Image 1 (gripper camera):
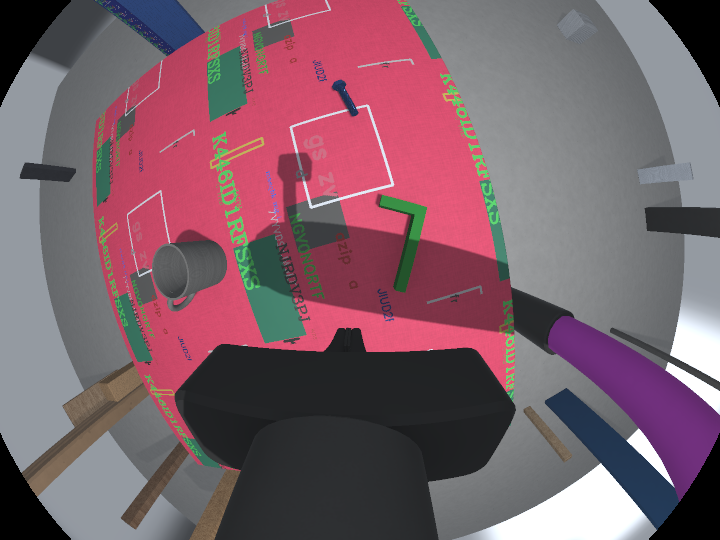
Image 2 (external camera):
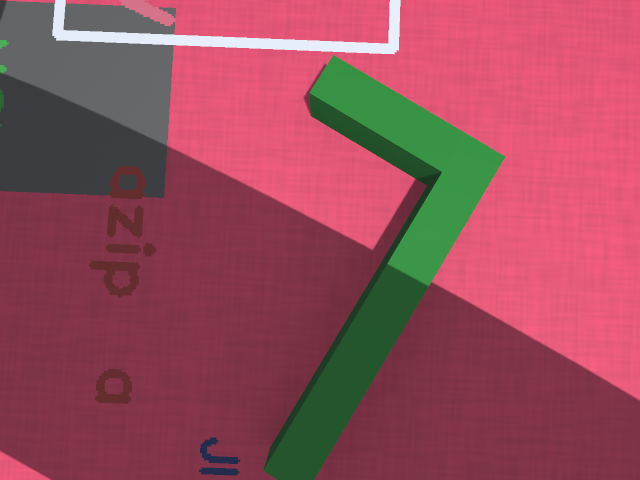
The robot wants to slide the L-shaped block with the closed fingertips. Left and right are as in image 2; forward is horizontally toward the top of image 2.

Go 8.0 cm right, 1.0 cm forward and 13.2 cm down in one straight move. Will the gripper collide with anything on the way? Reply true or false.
false
